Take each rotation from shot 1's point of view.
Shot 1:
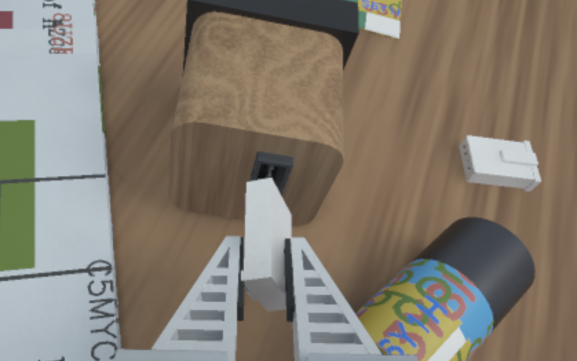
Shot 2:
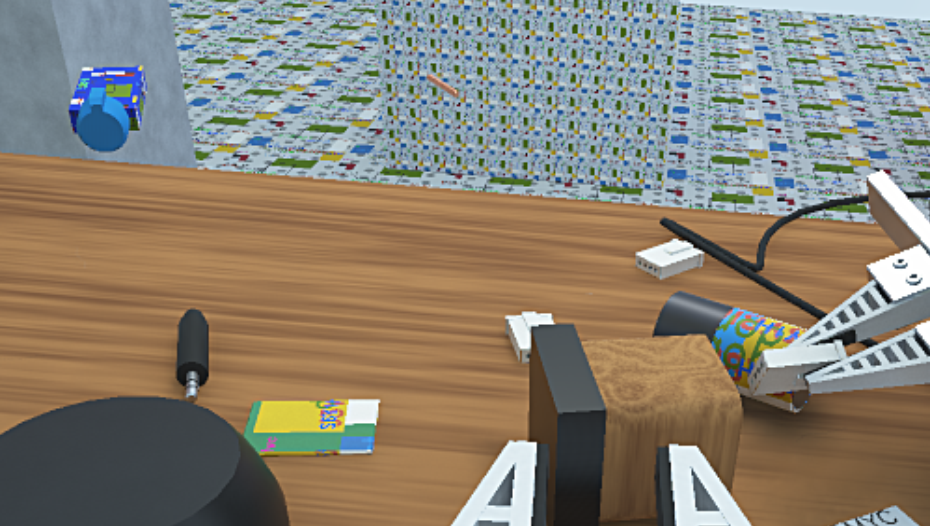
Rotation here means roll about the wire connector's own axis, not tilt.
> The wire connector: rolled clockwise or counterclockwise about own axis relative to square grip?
Counterclockwise
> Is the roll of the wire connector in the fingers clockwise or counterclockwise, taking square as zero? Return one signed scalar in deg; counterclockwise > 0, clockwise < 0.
20
